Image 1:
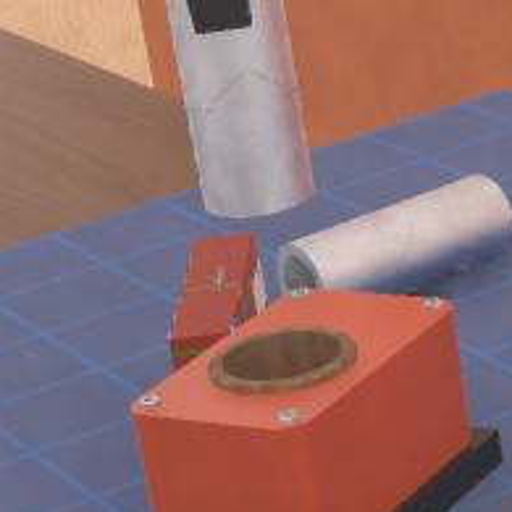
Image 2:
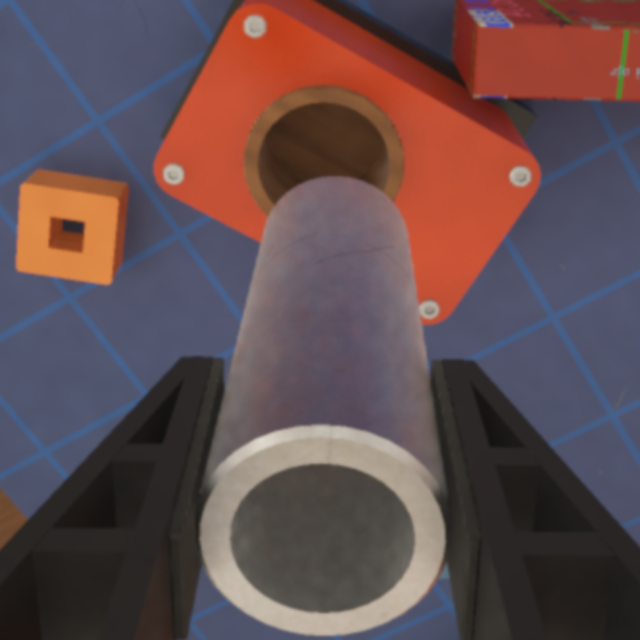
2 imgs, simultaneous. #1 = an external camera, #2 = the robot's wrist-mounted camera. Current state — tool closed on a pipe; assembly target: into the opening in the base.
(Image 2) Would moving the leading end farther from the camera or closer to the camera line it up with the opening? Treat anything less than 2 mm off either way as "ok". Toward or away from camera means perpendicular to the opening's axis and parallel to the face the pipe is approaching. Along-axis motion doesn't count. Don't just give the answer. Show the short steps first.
Image 2: leading end at [335, 244], opening at [323, 166]
Image 1: leading end at [259, 197], opening at [281, 355]
Let g be the gap along the axis, d the offset away from image 2's camera, and s the offset to the right in image 2
s ≈ 3.5 mm
In image 2 it looks 14.0 mm out along the axis: 0.34 g + 0.94 d - 0.03 s = 14.0
In image 1 it looks 37.6 mm out along the axis: 0.93 g - 0.07 d + 0.36 s = 37.6
Solving: g = 39.1 mm, d = 0.8 mm
So: ok
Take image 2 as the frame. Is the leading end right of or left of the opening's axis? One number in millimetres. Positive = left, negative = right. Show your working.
Leading end at [335, 244], opening at [323, 166]
Gap along the axis ≈ 39.1 mm
Pushed straight in, it lands at [338, 170]
Its miss has a component of 15.5 px right
Scale that way ≈ 4.42 px/mm
Offset = 15.5 / 4.42 = 3.5 mm
So: -3.5
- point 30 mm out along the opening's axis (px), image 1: [261, 239]
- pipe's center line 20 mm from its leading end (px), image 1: [245, 116]
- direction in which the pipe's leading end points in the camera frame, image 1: [0.13, 0.87, 0.47]
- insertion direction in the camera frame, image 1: [0.13, 0.87, 0.47]
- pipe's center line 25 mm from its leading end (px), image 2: [332, 314]
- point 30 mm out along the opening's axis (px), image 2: [318, 219]
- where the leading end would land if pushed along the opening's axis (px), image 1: [286, 349]
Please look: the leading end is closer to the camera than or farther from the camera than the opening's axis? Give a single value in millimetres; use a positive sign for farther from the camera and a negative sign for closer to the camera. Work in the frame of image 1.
3.3
